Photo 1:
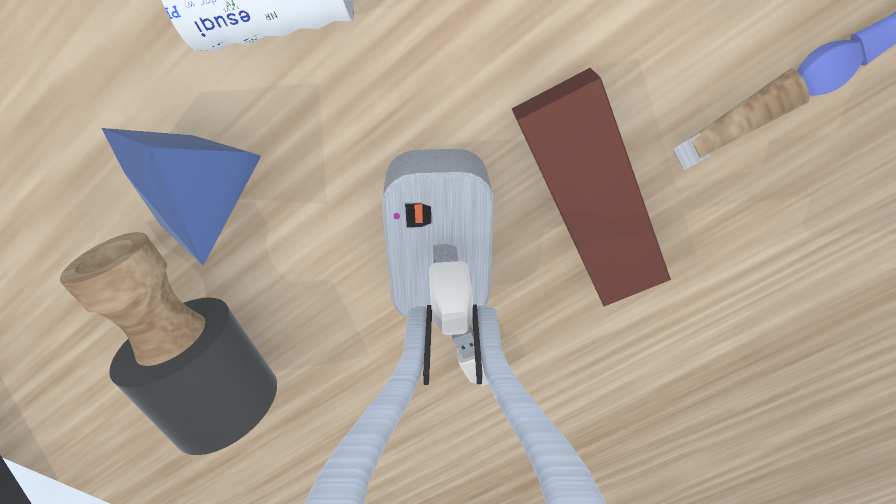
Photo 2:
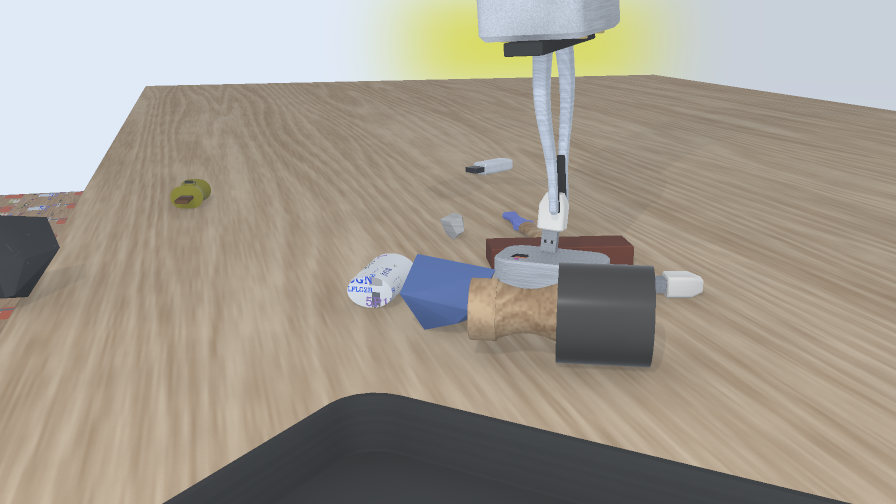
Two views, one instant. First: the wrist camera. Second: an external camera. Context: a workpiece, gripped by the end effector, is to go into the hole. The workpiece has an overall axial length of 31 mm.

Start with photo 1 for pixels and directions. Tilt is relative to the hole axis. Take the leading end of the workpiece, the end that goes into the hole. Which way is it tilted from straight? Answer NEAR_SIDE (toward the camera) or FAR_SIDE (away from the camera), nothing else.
NEAR_SIDE
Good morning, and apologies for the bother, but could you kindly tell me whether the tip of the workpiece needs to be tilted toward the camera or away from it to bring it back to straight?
Away
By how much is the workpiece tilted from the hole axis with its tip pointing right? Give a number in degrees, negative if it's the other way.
-3
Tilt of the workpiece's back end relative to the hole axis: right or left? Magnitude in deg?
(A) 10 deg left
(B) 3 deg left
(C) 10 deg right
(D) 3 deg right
D
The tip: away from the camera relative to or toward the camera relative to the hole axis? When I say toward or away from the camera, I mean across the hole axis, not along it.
away
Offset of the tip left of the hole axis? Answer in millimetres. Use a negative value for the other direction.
-7.7
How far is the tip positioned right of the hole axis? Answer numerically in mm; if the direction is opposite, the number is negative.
7.7
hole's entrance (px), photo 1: [418, 215]
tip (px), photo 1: [444, 253]
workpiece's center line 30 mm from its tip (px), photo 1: [454, 322]
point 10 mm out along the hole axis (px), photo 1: [418, 232]
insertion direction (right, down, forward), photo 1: [-0.04, -0.57, 0.82]
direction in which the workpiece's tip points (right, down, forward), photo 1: [-0.09, -0.61, 0.78]
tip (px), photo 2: [549, 250]
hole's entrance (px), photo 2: [520, 255]
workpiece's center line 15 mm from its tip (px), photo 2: [552, 222]
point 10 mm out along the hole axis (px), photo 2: [520, 237]
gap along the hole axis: 2.1 mm
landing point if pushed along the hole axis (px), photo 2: [549, 254]
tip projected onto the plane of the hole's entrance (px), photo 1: [444, 250]
